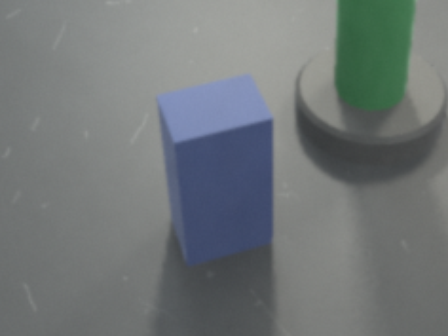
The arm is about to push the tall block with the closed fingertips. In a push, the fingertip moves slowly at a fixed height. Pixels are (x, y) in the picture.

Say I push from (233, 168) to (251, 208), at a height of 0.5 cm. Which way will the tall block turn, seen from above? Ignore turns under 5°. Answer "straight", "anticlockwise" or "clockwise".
clockwise
